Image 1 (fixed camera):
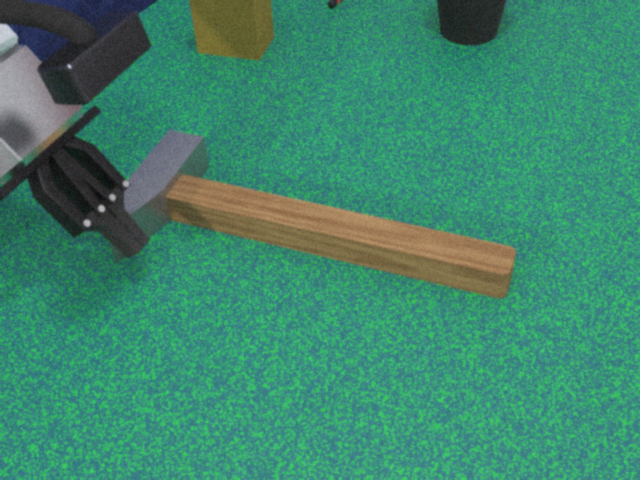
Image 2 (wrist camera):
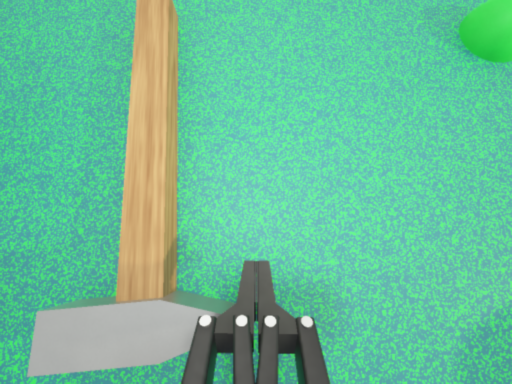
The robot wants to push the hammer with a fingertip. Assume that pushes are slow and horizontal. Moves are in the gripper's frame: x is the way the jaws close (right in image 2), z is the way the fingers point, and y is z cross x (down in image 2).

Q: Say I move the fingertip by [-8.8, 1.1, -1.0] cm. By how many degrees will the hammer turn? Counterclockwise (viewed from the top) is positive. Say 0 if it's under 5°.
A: 0

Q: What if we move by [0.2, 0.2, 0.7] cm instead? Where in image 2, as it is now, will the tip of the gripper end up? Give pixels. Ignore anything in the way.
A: [259, 262]

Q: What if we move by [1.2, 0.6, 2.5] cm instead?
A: [273, 249]

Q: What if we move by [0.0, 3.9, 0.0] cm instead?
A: [256, 312]

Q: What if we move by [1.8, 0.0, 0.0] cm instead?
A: [287, 270]
